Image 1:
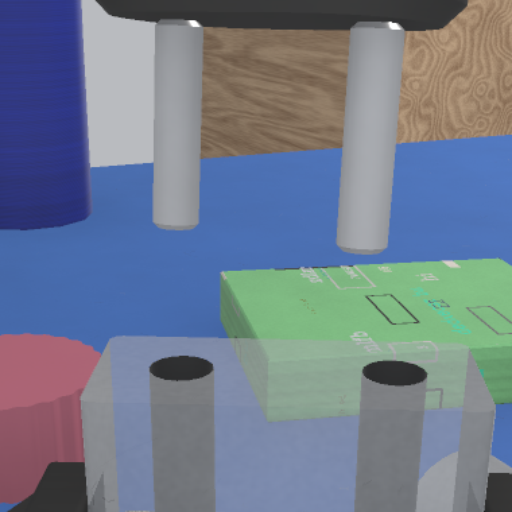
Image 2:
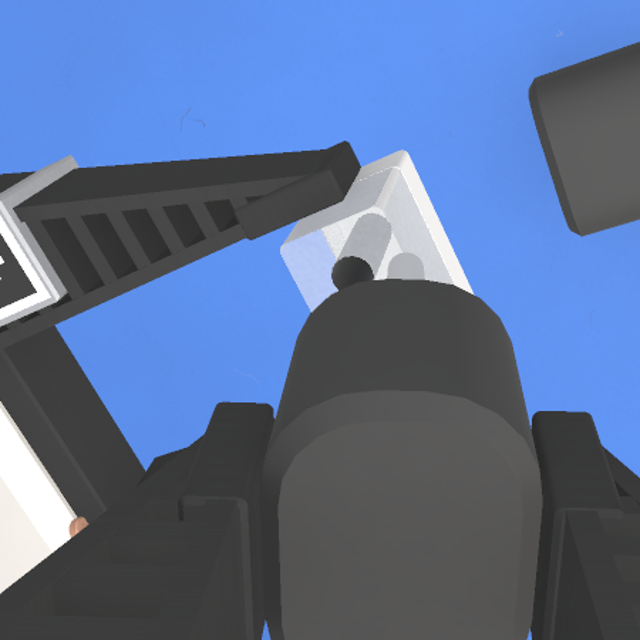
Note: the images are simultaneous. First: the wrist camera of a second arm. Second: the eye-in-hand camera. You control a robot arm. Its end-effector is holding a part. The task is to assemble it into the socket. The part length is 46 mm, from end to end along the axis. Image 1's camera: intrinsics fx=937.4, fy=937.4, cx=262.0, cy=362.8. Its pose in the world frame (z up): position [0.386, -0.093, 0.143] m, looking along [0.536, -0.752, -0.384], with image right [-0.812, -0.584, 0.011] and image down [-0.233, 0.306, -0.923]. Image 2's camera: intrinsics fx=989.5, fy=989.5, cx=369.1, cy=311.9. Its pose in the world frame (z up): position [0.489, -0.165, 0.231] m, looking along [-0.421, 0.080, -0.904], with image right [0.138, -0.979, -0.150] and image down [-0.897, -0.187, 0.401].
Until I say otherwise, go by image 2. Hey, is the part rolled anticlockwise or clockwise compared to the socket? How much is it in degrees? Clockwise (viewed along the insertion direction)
clockwise, 26 degrees
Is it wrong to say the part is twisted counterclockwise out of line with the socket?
Yes
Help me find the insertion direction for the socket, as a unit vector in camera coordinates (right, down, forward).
[0.15, -0.40, 0.90]
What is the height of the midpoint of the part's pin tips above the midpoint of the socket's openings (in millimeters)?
10.5 mm
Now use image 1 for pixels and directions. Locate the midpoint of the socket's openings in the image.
(287, 370)
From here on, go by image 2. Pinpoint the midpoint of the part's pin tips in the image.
(404, 339)
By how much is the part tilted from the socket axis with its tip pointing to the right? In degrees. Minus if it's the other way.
-6
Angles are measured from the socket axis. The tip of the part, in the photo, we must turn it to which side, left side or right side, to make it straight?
right
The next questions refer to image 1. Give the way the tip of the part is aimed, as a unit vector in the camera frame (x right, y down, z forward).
[-0.04, 0.96, 0.28]
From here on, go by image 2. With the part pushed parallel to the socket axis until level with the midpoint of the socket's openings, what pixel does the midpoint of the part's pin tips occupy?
(413, 306)
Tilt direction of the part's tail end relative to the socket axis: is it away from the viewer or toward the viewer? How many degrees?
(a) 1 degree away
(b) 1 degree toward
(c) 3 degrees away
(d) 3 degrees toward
d
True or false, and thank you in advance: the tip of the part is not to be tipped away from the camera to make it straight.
True
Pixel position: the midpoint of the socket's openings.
(382, 336)
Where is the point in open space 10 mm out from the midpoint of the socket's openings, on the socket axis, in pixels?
(371, 369)
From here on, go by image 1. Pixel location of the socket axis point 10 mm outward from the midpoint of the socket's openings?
(290, 262)
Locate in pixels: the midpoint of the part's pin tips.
(263, 238)
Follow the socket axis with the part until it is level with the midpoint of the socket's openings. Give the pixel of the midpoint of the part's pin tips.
(262, 346)
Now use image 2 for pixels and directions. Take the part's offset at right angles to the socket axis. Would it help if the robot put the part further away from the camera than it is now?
Yes
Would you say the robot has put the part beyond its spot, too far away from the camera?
No
